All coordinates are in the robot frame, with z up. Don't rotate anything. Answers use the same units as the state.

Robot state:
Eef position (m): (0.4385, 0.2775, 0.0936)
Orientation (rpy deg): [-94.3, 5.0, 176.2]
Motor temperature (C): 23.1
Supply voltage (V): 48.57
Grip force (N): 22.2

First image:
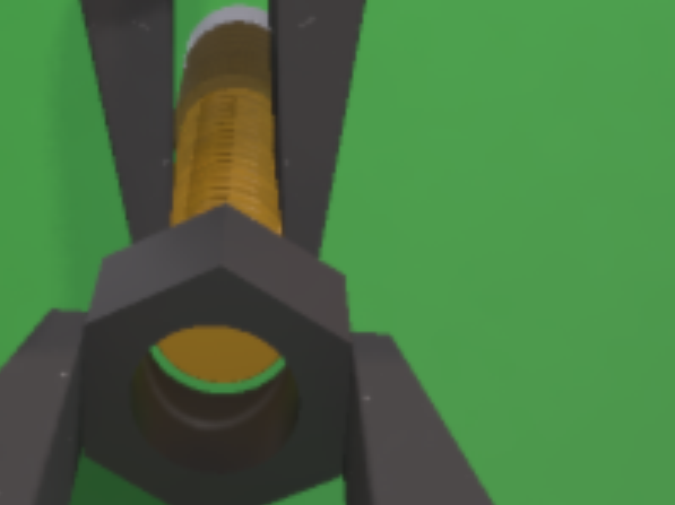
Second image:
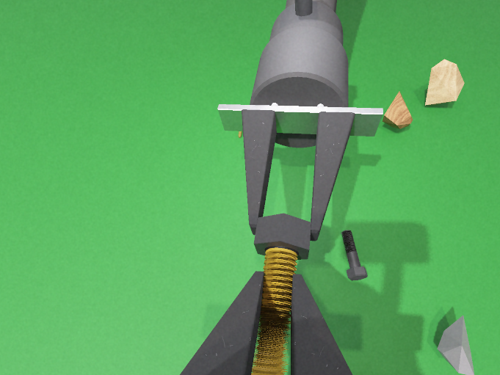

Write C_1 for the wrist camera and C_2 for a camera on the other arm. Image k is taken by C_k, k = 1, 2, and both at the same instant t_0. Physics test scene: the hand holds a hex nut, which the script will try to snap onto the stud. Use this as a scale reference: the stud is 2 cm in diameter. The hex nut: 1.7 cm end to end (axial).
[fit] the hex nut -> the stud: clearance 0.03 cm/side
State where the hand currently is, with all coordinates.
(0.4385, 0.2775, 0.0936)
